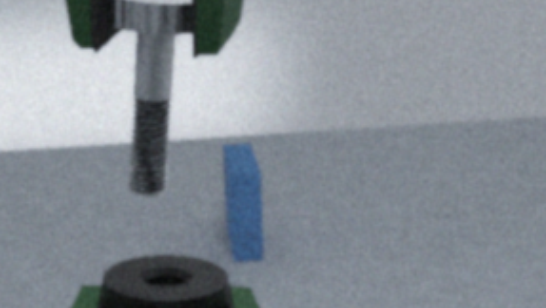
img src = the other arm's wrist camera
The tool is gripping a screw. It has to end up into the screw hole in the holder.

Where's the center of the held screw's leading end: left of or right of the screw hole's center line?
left
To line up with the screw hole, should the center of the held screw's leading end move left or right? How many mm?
right, 2.9 mm
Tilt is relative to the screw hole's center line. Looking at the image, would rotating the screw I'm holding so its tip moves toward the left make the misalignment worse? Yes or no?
Yes
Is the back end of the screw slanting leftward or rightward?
It slants rightward.
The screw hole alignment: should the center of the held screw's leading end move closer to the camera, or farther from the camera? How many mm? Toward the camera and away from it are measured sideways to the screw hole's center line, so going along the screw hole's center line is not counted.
closer, 2.3 mm
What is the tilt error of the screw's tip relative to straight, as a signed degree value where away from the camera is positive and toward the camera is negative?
+3°
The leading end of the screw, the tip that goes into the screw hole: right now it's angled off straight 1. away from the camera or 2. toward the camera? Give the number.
1
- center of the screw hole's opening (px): (165, 276)
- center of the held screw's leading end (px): (147, 190)
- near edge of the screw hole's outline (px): (165, 284)
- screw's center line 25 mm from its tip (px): (156, 27)
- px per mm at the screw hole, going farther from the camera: 2.3
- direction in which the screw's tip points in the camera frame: [-0.06, 0.89, 0.45]
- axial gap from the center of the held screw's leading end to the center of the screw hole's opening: 13.5 mm
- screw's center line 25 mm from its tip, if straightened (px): (146, 25)
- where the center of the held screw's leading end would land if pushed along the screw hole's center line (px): (147, 271)
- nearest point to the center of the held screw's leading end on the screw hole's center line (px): (165, 194)
